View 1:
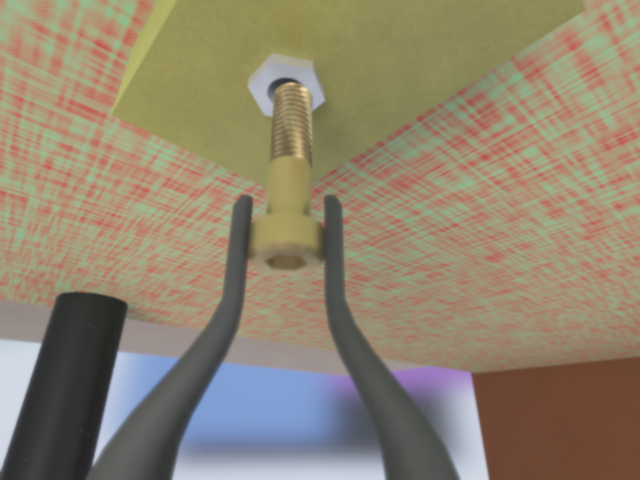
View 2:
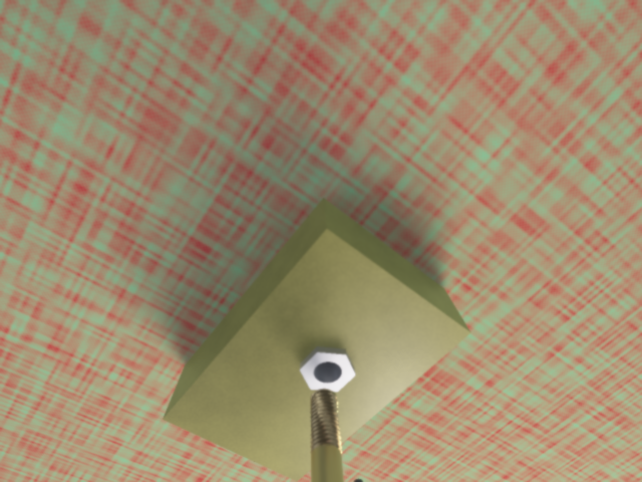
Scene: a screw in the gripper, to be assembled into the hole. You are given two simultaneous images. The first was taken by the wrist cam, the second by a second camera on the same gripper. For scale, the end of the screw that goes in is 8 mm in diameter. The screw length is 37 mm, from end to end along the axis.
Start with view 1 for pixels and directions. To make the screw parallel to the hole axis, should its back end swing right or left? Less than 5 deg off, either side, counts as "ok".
ok
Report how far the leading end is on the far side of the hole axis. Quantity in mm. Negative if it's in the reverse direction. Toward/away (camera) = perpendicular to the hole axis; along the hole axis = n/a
-4
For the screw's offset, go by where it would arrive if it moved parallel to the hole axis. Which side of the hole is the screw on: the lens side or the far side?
the lens side
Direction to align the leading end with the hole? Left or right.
Left
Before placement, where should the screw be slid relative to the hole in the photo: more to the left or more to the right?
It should be slid more to the left.
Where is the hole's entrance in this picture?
(287, 94)
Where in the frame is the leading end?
(293, 97)
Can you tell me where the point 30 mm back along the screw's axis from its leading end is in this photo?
(287, 226)
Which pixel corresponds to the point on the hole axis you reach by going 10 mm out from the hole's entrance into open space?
(285, 128)
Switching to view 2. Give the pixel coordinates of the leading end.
(323, 397)
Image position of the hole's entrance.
(327, 372)
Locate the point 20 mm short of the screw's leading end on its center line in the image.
(326, 462)
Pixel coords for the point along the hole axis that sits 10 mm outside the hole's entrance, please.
(329, 399)
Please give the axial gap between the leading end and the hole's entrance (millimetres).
5 mm
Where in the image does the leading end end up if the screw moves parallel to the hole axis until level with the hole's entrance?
(323, 383)
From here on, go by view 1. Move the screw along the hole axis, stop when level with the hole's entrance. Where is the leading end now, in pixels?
(294, 78)
